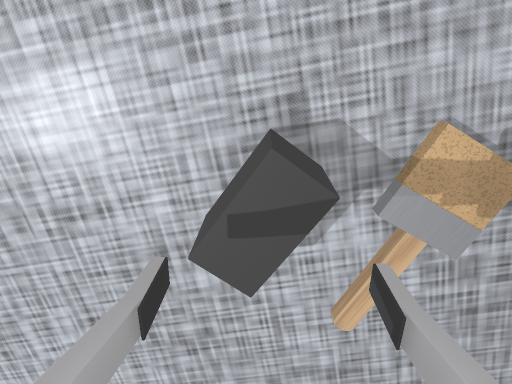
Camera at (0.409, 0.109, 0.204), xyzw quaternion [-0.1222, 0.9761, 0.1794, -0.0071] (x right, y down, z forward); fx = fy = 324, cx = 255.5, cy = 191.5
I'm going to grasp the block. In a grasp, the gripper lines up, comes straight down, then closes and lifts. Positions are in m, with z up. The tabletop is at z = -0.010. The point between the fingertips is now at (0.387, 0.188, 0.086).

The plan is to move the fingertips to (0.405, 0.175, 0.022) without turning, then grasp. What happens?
A finger hits the block on the way in.
